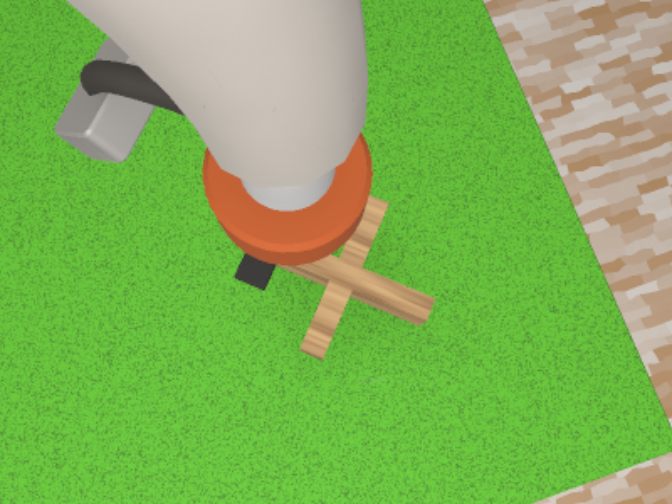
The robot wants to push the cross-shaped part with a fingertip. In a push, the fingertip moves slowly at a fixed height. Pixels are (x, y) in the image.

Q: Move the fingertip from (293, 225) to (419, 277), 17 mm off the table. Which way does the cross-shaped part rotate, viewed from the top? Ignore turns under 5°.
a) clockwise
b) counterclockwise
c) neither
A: a
